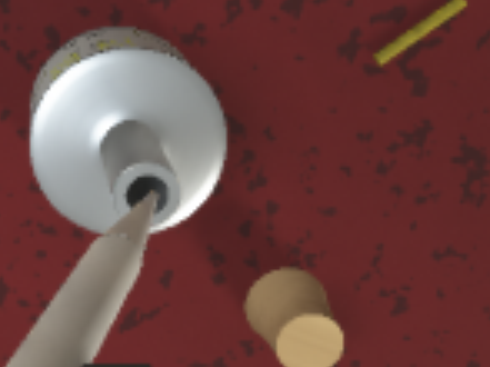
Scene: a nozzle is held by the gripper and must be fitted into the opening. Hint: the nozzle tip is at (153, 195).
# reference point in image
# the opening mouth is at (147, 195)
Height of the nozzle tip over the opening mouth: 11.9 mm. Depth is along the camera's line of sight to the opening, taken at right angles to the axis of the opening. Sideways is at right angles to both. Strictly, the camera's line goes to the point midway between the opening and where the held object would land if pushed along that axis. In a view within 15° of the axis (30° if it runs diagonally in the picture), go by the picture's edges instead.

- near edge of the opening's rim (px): (139, 176)

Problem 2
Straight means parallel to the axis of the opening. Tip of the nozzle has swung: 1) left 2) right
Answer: 2

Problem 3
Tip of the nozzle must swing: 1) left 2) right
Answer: 1

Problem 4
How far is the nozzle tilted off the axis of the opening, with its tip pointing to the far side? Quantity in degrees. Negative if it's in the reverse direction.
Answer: 8.3

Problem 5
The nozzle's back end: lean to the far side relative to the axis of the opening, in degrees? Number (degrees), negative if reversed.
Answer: -8.3
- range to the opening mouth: 22.1 cm

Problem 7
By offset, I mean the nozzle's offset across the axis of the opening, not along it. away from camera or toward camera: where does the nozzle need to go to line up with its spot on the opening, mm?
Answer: away from camera, 4.1 mm
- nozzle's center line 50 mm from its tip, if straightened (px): (192, 291)
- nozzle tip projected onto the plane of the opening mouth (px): (147, 179)
